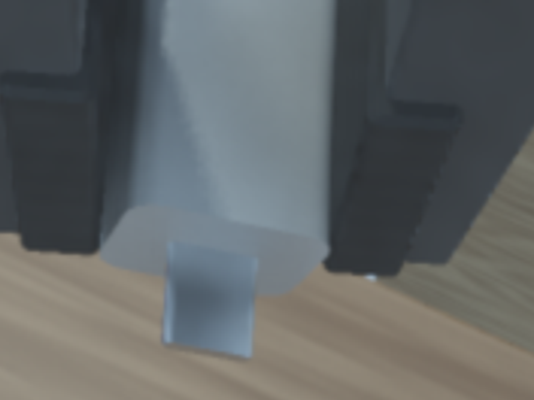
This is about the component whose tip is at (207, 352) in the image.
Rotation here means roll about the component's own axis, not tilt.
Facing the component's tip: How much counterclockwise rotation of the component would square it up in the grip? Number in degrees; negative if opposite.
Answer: 16.3
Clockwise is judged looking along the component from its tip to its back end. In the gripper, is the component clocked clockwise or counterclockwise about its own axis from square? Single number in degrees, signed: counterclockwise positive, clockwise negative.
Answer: -16.3
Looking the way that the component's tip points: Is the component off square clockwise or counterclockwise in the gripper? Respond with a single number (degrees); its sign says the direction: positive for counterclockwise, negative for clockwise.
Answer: 16.3
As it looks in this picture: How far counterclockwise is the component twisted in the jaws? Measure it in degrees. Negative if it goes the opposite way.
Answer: -16.3
